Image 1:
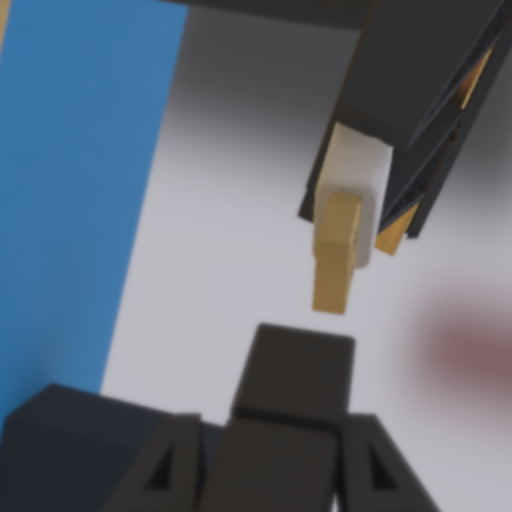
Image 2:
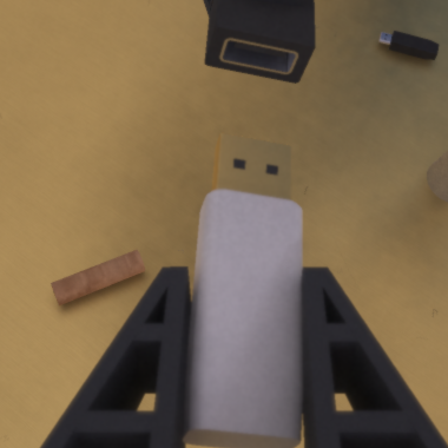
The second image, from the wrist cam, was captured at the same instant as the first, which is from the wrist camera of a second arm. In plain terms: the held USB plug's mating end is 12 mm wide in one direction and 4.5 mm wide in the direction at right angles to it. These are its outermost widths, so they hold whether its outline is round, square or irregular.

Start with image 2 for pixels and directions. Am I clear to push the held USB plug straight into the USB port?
Yes. It's lined up and straight, so slide it straight in.
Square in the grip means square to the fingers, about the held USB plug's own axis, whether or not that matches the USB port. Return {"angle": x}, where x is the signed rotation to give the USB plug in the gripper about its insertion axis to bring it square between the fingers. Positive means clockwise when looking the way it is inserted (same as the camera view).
{"angle": -14}
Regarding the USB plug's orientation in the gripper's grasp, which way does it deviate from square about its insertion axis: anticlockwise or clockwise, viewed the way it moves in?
Clockwise
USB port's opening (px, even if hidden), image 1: (303, 387)
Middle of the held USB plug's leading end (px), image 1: (330, 279)
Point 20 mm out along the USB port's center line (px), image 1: (330, 280)
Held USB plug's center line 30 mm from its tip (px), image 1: (359, 162)
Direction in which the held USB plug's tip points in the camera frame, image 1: [-0.20, 0.60, -0.77]
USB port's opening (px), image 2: (258, 56)
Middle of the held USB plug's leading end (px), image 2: (253, 146)
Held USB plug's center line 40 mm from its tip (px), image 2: (243, 391)
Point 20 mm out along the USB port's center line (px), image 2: (255, 144)
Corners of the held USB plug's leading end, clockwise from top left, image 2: (220, 131), (292, 144), (284, 160), (214, 147)
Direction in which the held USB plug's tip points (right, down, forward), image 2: [0.04, -0.81, 0.58]
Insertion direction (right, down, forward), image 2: [0.04, -0.81, 0.58]
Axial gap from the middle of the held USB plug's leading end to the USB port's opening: 20.4 mm
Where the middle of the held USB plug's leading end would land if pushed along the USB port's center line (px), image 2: (257, 55)
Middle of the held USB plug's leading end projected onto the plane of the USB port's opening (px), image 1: (303, 389)
